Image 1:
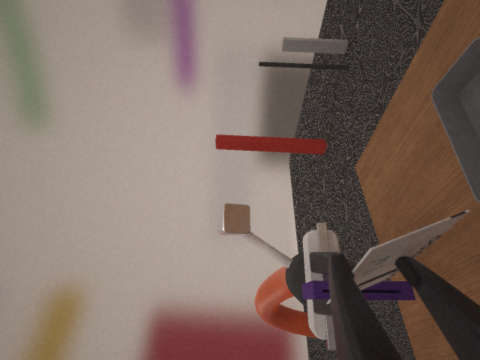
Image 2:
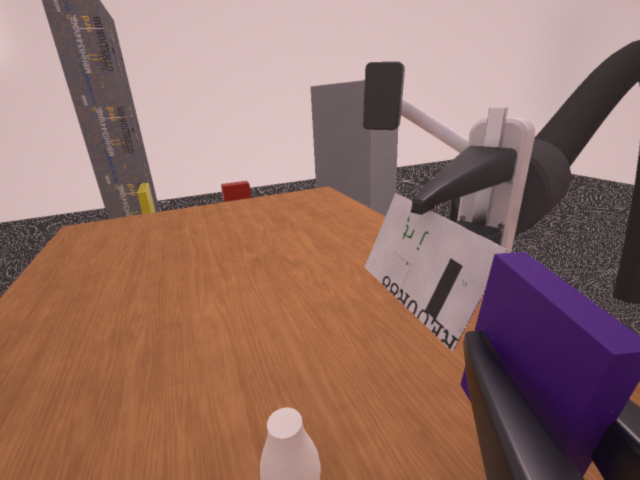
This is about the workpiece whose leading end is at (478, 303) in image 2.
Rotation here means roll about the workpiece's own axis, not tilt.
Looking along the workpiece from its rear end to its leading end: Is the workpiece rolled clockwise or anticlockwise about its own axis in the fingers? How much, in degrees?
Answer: anticlockwise, 20°
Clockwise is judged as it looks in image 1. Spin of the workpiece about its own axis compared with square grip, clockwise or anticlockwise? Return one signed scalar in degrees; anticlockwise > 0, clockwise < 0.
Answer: 20
